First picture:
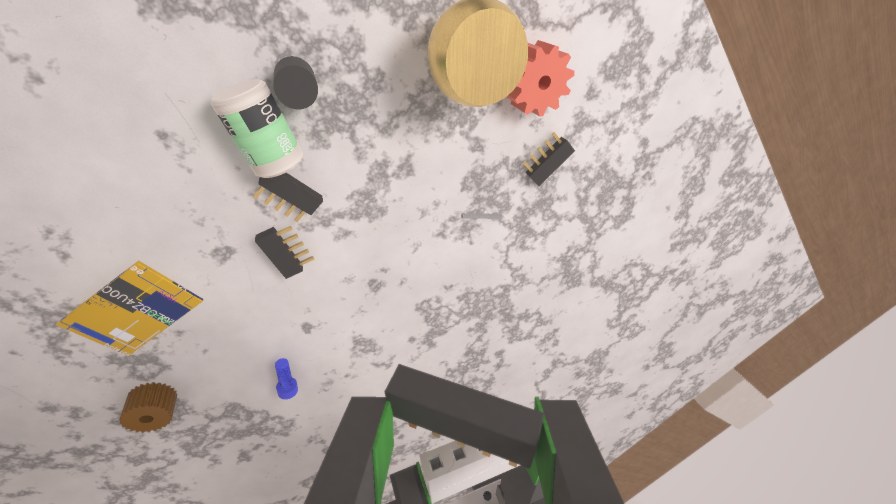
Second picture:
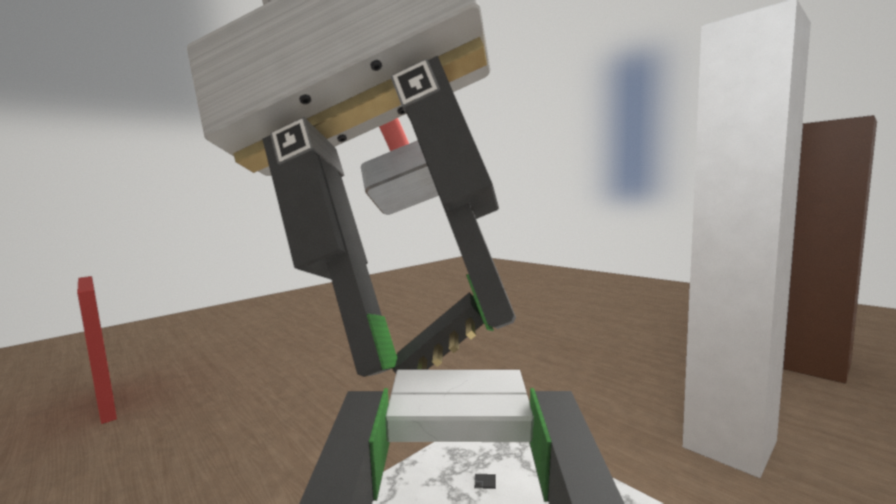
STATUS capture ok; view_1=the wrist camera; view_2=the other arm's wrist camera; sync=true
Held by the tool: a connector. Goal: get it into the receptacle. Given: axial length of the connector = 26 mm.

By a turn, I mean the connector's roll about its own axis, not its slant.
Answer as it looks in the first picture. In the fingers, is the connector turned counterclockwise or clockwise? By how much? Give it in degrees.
clockwise, 19°
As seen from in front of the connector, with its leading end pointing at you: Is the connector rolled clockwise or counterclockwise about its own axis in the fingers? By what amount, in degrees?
counterclockwise, 19°
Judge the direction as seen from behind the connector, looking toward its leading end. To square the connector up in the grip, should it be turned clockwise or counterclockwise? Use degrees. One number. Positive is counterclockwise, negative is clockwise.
19
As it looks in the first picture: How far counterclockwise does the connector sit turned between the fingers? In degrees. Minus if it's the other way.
-19
